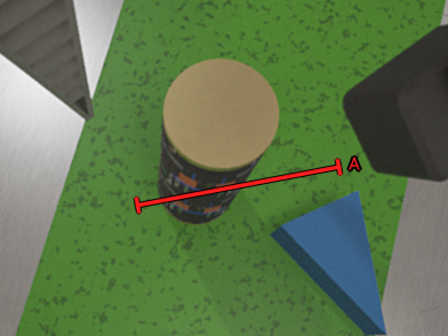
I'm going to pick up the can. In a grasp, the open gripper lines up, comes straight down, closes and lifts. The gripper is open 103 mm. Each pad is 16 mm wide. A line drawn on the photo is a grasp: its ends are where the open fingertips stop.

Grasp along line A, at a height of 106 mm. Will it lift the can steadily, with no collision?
No
